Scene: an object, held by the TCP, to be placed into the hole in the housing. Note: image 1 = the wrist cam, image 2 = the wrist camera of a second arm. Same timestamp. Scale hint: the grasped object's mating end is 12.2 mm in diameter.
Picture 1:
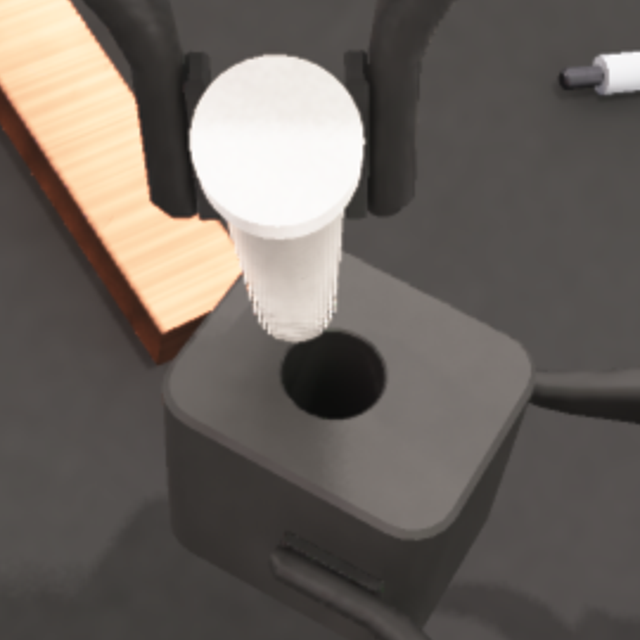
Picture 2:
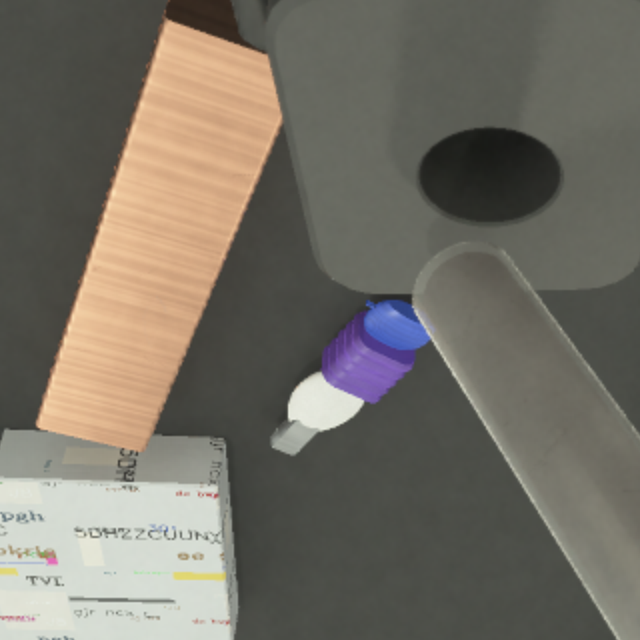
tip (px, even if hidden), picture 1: (294, 301)
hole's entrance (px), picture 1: (333, 373)
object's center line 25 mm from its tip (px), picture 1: (291, 273)
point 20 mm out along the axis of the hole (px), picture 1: (343, 296)
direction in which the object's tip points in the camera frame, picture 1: [-0.06, 0.04, 1.00]
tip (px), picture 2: (459, 281)
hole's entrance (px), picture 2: (490, 179)
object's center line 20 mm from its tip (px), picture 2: (538, 397)
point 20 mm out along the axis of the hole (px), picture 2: (492, 328)
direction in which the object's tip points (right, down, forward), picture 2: [-0.44, -0.61, 0.66]
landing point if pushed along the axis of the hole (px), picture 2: (460, 234)
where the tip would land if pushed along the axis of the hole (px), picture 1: (292, 327)
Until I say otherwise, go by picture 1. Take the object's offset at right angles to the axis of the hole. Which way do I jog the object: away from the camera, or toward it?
toward
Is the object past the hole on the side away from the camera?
Yes
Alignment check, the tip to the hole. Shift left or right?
right
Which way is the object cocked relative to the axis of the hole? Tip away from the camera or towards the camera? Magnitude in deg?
27° away
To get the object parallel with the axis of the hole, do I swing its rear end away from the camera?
yes
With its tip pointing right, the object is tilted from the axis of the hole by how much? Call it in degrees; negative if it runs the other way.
1
